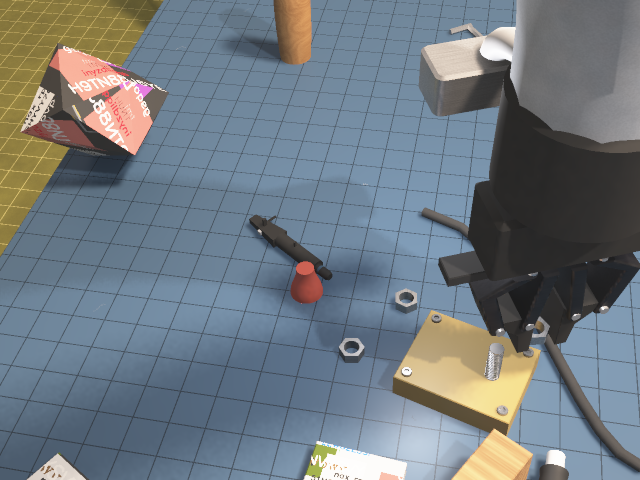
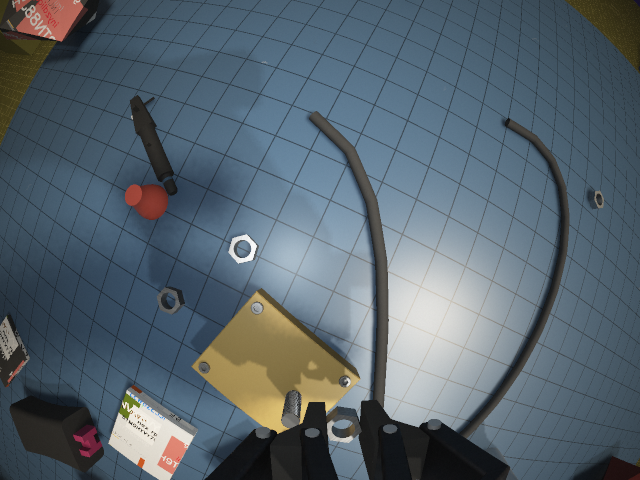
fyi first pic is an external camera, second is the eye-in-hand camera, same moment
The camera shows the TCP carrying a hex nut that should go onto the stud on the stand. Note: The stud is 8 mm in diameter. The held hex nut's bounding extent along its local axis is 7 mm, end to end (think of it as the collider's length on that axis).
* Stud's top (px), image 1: (496, 348)
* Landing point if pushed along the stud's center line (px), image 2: (341, 417)
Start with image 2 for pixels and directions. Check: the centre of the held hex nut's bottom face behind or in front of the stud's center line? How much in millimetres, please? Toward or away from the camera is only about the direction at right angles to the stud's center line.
In front, 1 mm
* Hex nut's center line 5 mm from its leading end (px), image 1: (535, 329)
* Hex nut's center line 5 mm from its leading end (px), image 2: (343, 426)
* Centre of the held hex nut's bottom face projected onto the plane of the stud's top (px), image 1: (533, 337)
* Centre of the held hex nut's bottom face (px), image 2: (342, 420)
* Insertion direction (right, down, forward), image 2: [0.00, 0.04, 1.00]
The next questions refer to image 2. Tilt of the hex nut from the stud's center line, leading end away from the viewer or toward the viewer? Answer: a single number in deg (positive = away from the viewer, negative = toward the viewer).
-1.4
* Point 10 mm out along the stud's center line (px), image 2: (288, 433)
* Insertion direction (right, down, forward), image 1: [0.04, 0.70, 0.71]
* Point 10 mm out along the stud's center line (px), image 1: (499, 336)
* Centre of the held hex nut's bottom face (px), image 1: (534, 334)
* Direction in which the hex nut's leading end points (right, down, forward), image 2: [0.04, 0.01, 1.00]
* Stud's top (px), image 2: (290, 421)
